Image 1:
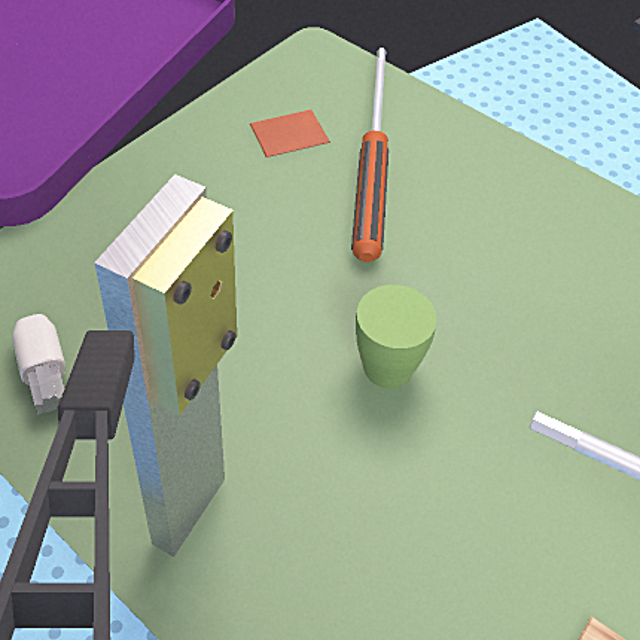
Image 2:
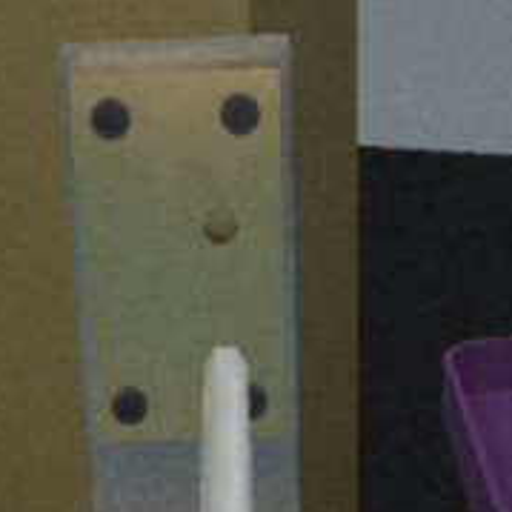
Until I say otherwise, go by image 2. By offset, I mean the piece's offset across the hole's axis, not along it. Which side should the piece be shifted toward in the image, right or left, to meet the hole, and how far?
Left, 0.7 mm

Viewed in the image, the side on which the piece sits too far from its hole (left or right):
Right

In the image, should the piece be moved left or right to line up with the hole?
Left

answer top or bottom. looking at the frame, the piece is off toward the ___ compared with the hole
top

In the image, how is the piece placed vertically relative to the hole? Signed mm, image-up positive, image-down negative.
+4.5 mm

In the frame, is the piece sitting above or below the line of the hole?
Above
